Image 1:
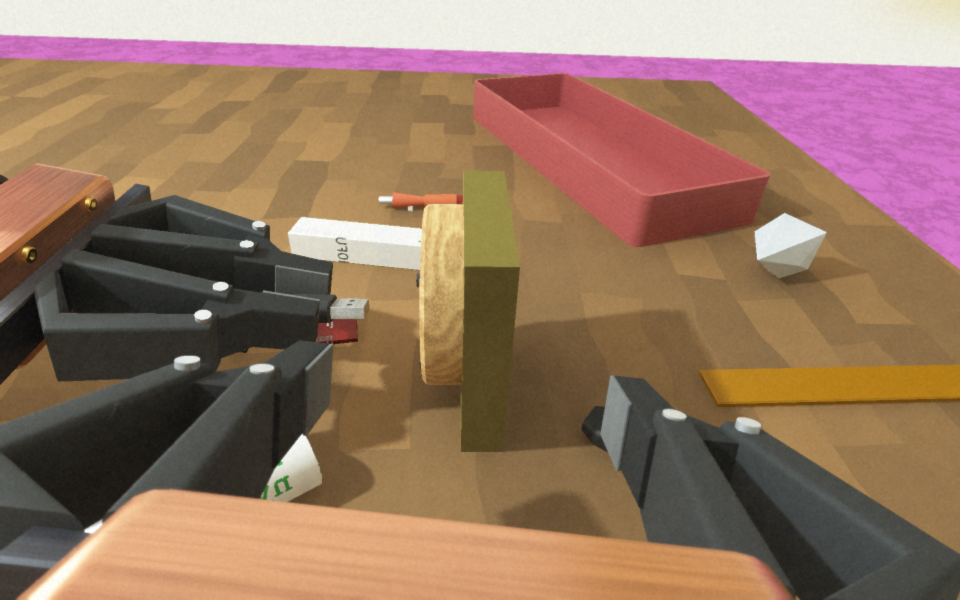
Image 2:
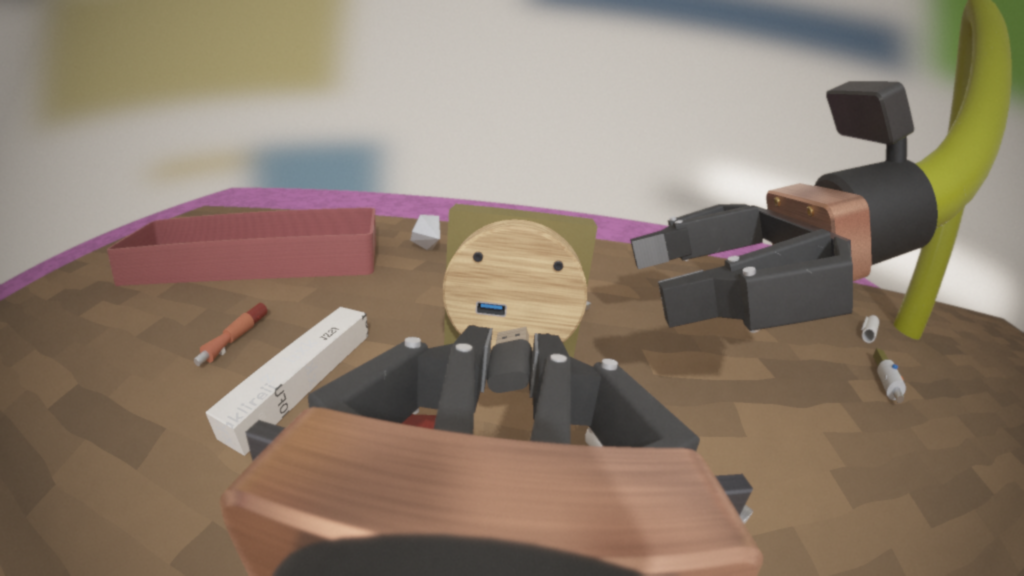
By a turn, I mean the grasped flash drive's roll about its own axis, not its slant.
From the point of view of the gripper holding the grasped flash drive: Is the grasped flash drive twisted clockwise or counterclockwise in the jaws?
counterclockwise
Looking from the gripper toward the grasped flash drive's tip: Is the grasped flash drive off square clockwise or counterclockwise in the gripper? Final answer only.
counterclockwise
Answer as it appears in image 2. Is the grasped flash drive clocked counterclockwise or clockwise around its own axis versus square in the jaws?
counterclockwise
